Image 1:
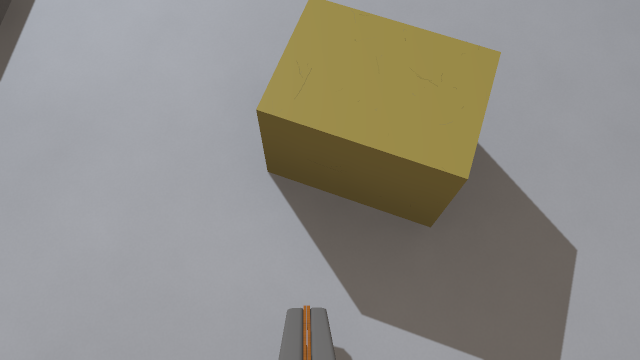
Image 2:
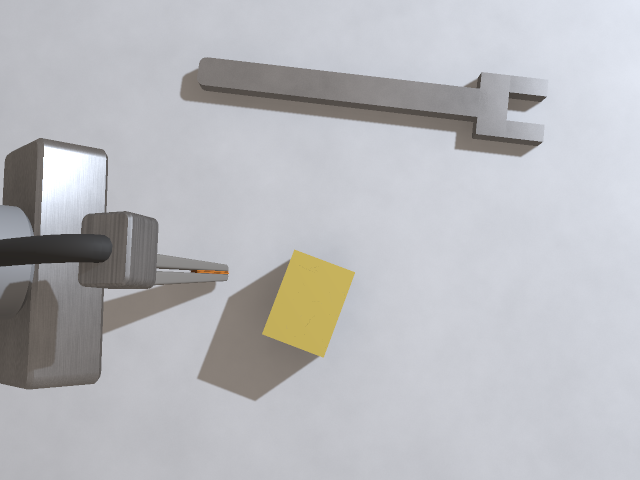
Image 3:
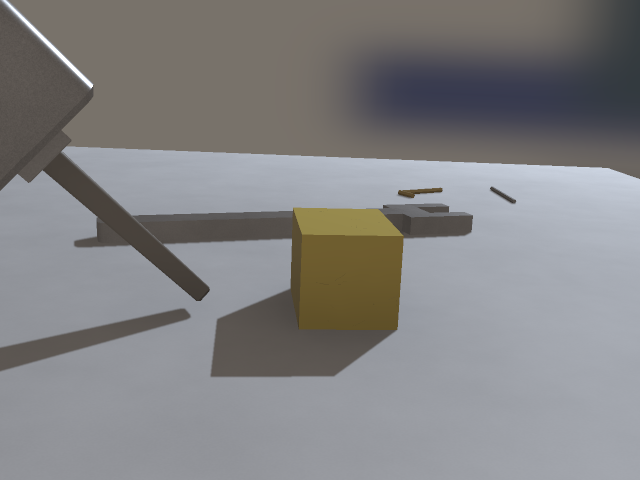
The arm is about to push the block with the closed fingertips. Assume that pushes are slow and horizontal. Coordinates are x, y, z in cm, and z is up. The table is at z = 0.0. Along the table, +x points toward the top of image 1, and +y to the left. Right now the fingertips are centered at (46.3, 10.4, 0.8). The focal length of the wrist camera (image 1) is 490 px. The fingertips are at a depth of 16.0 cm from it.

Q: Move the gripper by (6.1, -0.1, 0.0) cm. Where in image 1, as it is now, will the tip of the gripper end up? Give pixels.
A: (311, 149)

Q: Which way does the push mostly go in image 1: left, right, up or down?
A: up

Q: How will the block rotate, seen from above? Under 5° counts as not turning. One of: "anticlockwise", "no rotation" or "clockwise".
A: clockwise
